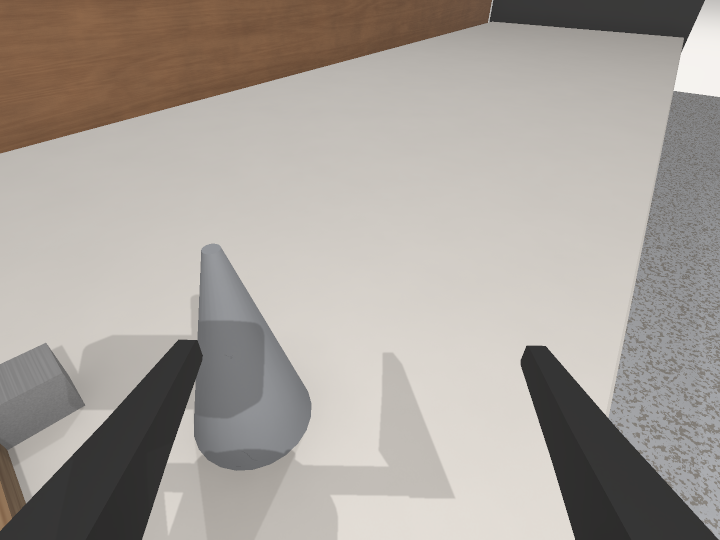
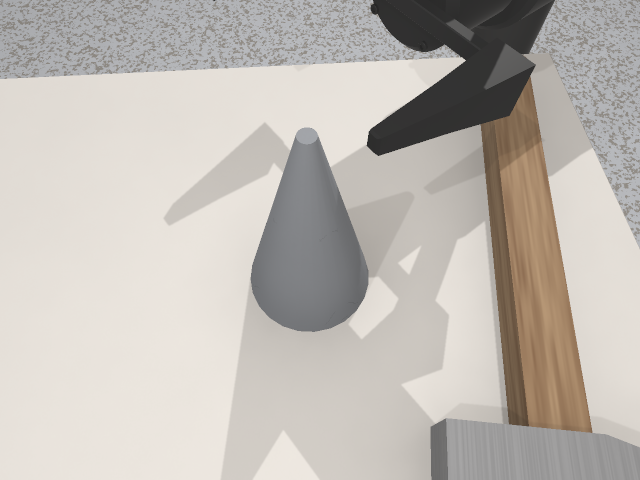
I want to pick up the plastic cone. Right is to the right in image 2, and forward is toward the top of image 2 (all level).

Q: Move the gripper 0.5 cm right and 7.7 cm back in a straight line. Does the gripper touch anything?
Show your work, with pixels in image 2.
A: Path of the gripper's tip: [280, 57] to [287, 222]
Height above the table: 8.1 cm to 8.1 cm
Nothing is in the way.
Answer: No.
